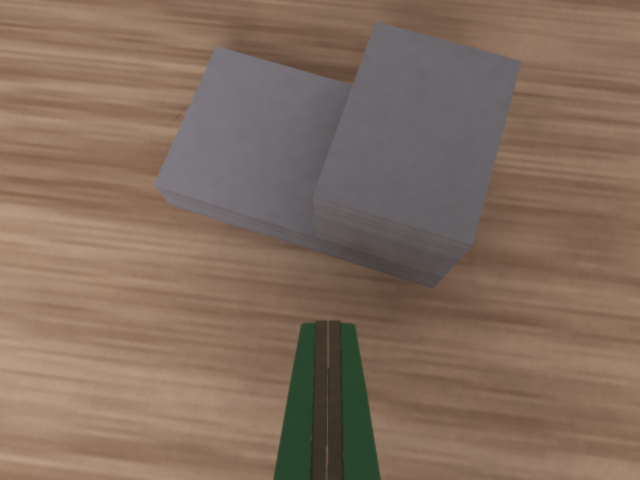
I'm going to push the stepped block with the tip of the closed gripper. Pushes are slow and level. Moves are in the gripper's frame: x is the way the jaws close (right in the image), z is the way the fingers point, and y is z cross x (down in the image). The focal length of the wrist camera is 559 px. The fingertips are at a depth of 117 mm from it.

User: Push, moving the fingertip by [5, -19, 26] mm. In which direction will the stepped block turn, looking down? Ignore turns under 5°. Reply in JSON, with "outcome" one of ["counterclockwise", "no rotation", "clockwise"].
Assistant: {"outcome": "no rotation"}

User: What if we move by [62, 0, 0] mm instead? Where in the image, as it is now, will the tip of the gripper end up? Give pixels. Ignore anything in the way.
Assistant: [627, 339]

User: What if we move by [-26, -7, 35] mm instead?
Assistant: [226, 213]

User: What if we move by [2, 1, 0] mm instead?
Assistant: [337, 339]
